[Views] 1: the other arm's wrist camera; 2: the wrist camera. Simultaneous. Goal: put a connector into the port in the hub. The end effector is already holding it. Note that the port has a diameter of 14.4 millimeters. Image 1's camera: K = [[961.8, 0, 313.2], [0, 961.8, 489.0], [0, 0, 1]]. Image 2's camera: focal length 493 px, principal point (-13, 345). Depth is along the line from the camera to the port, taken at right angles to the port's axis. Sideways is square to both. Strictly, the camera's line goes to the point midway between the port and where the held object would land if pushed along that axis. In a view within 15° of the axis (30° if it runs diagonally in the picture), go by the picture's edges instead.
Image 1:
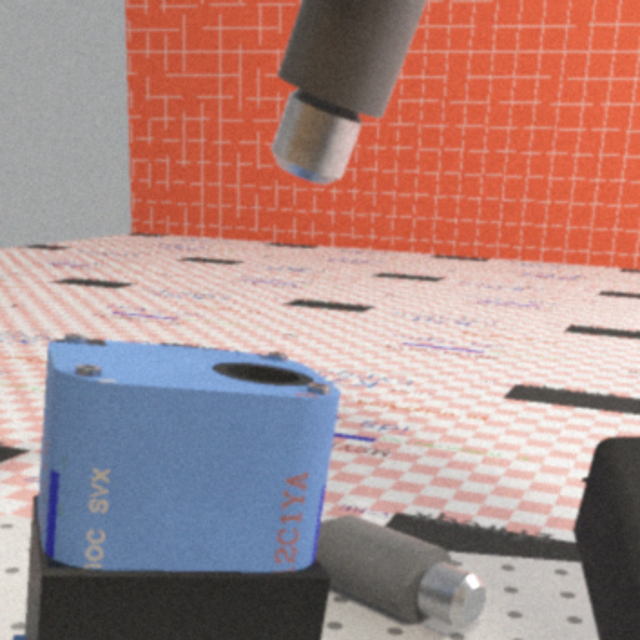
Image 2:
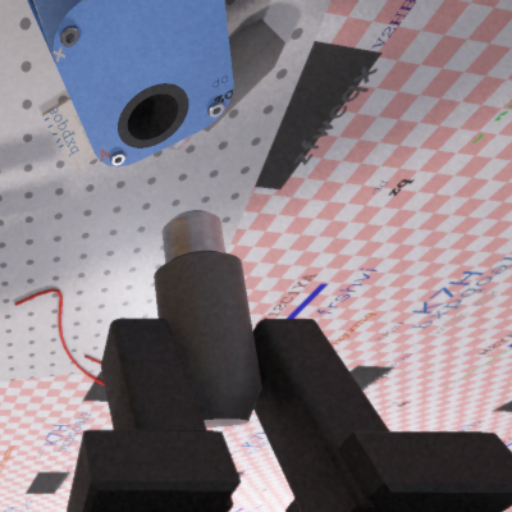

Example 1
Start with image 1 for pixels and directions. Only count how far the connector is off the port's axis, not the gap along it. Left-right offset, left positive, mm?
-2.5 mm
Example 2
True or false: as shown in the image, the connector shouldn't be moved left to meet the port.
False
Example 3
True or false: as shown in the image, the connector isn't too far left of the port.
True
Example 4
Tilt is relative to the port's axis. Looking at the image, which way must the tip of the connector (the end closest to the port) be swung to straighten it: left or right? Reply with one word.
right
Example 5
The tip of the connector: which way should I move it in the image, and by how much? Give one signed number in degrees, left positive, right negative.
-12.1°
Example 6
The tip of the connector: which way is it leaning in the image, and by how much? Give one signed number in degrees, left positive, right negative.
12.1°
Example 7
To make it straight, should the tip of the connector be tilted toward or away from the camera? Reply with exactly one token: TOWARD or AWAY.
TOWARD
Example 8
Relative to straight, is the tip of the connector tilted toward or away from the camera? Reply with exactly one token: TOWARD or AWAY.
AWAY
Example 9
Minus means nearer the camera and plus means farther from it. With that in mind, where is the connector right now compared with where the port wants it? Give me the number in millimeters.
-1.8 mm
